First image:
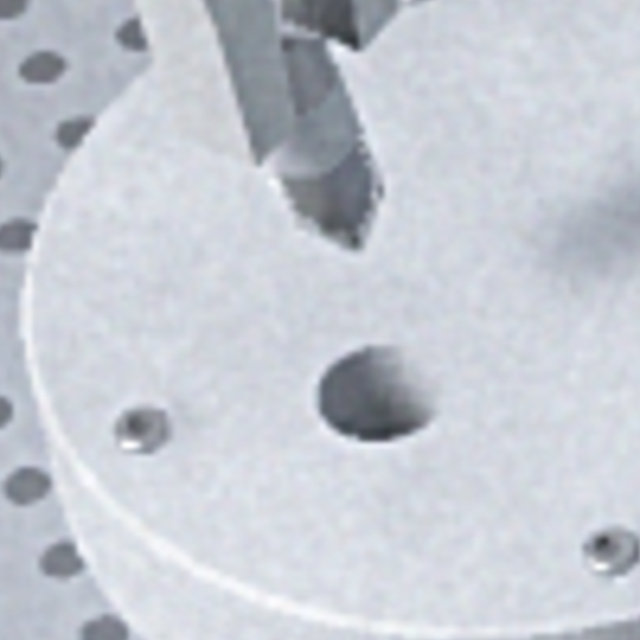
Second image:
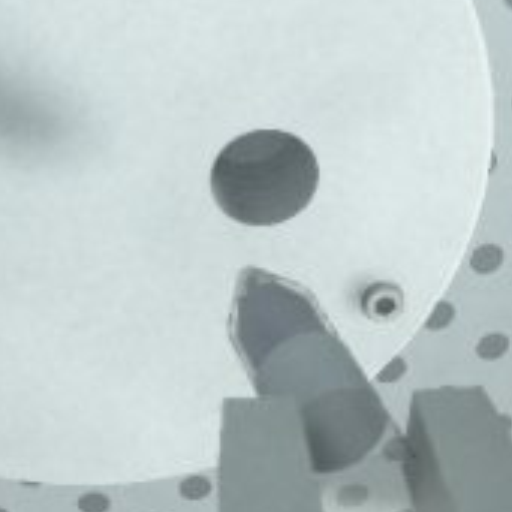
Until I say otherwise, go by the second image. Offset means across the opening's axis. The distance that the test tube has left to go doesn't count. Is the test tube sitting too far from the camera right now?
Yes
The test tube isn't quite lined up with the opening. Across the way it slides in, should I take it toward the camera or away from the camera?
toward
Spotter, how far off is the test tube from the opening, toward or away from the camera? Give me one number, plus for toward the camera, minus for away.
-2.3 mm
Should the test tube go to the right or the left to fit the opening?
It should go to the right.
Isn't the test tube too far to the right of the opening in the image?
No
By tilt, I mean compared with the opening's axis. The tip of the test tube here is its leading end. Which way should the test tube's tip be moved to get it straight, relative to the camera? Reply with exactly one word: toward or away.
away
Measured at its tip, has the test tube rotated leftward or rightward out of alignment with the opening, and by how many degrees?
Leftward, 10.3°
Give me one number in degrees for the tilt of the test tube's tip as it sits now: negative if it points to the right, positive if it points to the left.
+10.3°
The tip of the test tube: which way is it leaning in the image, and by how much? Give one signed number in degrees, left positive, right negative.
10.3°
